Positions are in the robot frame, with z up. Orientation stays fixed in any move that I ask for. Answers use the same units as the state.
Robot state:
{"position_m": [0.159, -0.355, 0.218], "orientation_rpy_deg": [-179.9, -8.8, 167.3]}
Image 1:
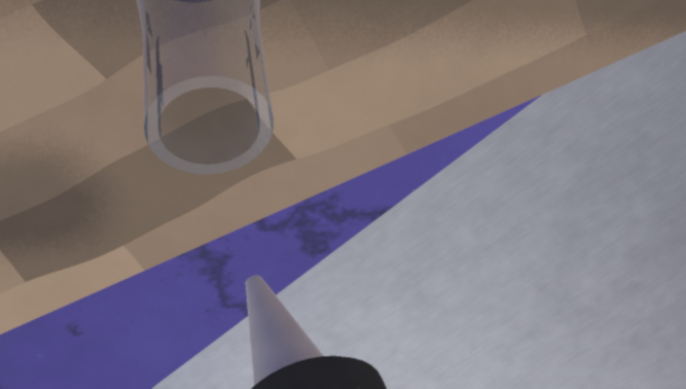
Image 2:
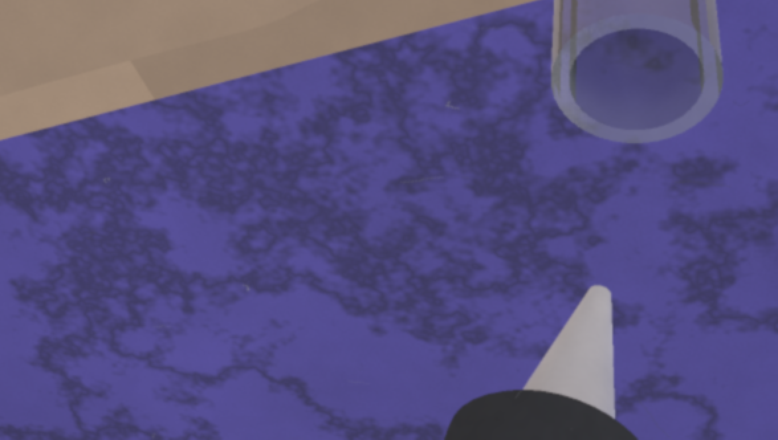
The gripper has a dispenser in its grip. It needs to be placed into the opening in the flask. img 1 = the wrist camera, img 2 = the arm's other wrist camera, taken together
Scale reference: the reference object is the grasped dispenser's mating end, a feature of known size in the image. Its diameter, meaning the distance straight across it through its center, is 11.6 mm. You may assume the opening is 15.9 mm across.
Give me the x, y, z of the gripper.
[0.159, -0.355, 0.218]
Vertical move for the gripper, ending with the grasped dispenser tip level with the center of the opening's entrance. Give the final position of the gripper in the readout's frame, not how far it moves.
[0.159, -0.355, 0.184]
